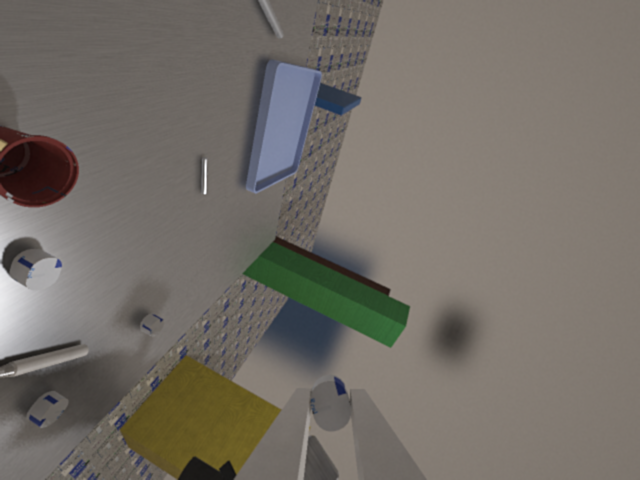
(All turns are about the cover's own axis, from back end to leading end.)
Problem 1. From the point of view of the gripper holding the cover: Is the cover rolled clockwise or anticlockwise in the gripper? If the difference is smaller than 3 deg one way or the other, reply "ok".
Anticlockwise
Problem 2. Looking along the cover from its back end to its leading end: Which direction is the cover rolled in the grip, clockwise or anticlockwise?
Anticlockwise
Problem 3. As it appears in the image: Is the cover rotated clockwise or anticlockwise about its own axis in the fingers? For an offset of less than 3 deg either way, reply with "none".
Anticlockwise
